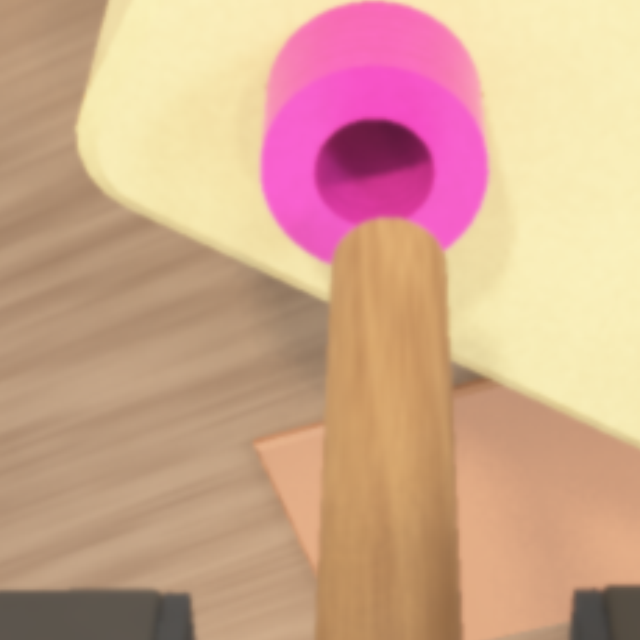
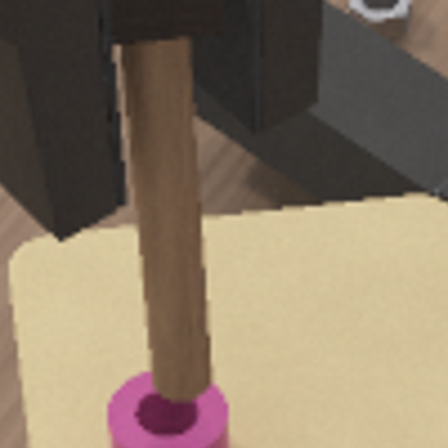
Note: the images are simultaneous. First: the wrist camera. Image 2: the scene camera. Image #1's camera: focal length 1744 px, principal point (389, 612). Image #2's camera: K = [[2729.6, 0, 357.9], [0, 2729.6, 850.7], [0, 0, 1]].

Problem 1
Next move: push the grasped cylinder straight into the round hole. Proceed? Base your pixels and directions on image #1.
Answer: Not yet. Move the grasped cylinder 0.9 mm left and 2.5 mm towards the camera. Then guide it straight in.
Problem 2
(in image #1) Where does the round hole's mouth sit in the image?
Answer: (374, 173)
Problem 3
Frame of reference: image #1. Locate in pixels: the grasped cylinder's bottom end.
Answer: (389, 269)
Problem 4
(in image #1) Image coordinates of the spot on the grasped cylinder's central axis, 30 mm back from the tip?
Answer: (388, 589)
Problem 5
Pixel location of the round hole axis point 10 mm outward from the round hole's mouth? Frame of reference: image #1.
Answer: (374, 254)
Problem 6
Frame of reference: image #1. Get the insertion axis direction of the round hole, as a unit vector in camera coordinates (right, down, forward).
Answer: [-0.01, -0.68, 0.73]
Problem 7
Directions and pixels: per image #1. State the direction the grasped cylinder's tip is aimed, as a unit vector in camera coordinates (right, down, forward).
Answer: [0.00, -0.69, 0.73]
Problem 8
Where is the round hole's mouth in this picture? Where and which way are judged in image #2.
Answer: (167, 412)
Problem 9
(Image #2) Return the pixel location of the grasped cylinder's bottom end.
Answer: (182, 378)
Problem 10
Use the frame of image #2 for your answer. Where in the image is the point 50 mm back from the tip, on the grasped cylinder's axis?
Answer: (155, 53)
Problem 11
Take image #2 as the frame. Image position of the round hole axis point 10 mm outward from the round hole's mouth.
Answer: (162, 356)
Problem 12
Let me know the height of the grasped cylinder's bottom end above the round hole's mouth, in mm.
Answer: 7.6 mm
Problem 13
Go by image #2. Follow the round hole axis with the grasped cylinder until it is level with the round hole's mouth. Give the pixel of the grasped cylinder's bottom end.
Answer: (185, 421)
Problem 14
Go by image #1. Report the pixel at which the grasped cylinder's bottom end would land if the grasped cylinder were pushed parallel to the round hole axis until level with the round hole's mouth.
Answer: (388, 207)
